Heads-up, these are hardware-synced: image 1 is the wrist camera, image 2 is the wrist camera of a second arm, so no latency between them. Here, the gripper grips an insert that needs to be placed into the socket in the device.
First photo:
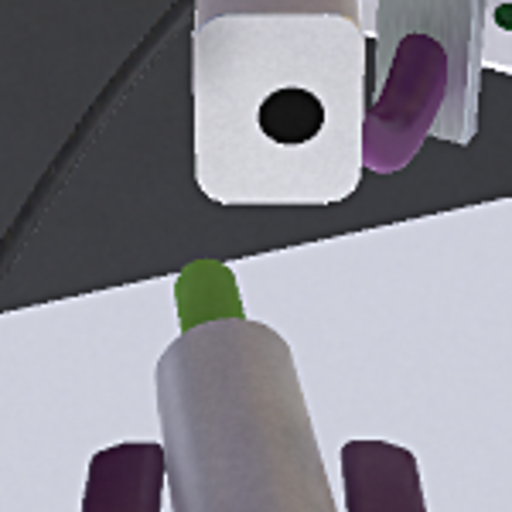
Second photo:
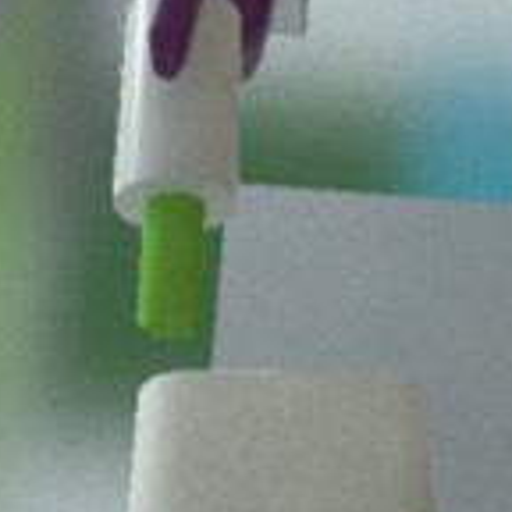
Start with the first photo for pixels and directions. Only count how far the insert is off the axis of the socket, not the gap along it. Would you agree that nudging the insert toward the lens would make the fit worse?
No

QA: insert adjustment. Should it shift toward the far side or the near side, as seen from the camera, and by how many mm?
Near side, 13 mm

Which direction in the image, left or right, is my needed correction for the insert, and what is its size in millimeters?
Right, 11 mm

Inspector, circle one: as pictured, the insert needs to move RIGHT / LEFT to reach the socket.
Right

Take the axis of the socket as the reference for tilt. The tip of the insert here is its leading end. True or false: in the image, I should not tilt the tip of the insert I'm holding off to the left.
True
